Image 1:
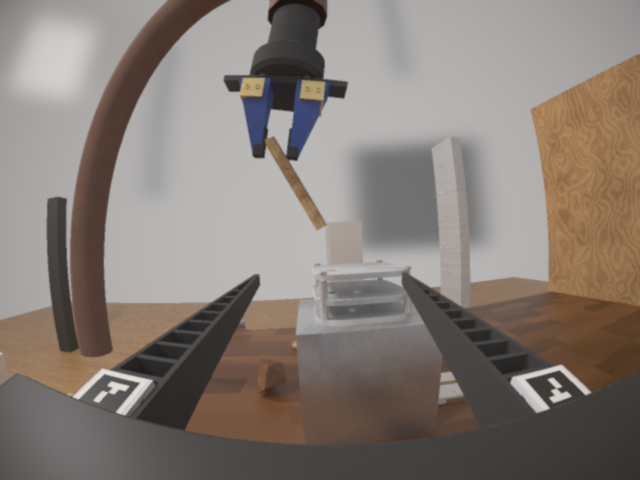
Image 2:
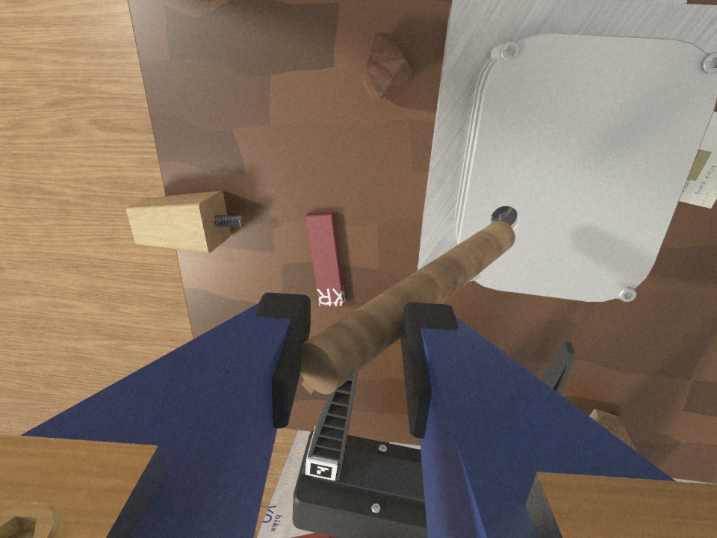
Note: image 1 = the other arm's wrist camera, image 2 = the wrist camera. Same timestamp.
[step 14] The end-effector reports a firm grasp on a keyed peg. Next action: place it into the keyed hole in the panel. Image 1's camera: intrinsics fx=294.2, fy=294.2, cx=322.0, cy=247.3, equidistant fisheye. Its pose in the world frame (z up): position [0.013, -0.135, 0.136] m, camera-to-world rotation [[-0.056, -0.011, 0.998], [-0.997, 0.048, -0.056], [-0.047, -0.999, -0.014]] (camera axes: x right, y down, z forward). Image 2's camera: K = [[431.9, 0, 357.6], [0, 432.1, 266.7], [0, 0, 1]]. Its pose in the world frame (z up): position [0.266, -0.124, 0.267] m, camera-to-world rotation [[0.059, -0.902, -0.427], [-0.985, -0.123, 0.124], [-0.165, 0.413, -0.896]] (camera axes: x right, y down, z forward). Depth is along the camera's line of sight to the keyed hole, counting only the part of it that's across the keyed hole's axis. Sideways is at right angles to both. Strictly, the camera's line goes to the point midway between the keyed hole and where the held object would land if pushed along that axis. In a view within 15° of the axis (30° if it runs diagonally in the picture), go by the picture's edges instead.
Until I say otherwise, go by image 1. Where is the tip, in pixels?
(321, 227)
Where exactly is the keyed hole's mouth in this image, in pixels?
(333, 270)
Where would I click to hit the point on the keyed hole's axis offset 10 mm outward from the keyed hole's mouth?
(332, 256)
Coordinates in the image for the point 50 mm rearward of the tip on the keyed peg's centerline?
(287, 169)
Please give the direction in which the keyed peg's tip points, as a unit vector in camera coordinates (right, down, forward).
[0.51, 0.86, 0.05]
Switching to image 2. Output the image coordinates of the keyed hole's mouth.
(504, 219)
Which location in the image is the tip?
(499, 236)
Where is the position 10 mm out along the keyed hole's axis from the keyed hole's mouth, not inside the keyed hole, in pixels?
(509, 228)
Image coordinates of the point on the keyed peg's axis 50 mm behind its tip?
(407, 303)
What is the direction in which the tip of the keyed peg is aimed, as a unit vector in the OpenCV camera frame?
[0.61, -0.32, 0.73]
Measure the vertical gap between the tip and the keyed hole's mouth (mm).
30.5 mm
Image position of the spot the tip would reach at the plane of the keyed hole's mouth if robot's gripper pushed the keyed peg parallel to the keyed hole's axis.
(488, 205)
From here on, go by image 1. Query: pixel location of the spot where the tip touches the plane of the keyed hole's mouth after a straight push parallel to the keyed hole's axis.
(323, 270)
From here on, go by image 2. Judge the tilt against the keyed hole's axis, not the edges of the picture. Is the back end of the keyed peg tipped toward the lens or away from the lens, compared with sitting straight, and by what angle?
Toward the lens, 15°
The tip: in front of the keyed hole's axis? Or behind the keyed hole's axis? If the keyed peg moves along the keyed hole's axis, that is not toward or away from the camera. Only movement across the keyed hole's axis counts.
in front
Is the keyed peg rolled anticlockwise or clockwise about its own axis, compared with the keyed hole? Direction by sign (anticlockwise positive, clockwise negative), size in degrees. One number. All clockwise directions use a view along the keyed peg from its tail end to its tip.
-21
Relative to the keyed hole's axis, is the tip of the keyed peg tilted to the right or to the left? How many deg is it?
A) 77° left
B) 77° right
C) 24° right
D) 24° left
C
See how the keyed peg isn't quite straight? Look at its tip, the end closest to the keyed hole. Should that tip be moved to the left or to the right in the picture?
Left
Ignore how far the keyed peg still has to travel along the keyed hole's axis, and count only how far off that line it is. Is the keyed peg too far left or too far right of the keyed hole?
left
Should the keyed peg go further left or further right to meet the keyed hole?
right
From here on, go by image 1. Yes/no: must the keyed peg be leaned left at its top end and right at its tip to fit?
no
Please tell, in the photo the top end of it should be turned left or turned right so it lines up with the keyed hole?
right
